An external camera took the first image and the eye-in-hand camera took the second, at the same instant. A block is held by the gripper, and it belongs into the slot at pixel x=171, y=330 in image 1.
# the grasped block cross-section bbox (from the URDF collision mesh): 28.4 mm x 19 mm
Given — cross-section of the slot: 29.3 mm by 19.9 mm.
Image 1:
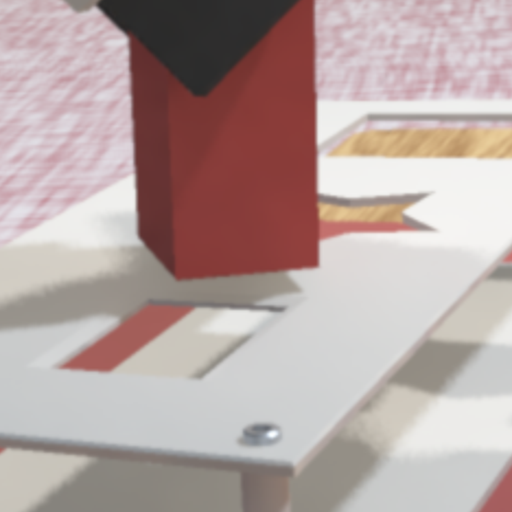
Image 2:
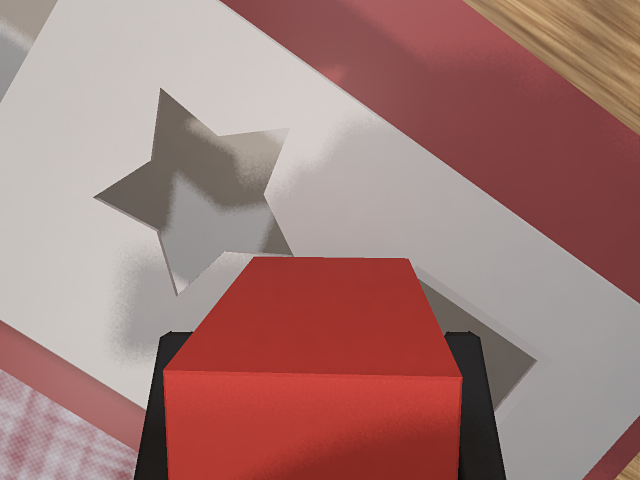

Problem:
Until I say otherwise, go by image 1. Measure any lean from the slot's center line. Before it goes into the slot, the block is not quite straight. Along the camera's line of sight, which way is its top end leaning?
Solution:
Away from the camera
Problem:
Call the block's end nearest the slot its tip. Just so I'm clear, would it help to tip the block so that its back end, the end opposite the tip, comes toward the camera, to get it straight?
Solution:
Yes
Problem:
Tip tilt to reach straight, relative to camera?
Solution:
3° away from the camera.
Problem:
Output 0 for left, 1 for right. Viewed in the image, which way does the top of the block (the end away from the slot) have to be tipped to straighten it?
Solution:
0
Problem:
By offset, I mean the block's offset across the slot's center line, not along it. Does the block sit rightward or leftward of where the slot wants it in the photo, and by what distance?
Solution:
Rightward, 7.4 mm
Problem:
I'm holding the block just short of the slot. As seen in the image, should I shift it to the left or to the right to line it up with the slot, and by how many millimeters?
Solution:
To the left, 7.4 mm
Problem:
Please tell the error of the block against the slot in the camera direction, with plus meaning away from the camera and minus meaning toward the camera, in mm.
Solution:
+24.9 mm
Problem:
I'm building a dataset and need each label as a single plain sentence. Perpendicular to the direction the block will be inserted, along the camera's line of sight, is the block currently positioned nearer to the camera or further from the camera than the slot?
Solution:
It is positioned further from the camera.
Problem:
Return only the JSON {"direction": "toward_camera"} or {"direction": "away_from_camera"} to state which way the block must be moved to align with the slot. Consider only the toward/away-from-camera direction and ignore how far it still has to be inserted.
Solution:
{"direction": "toward_camera"}
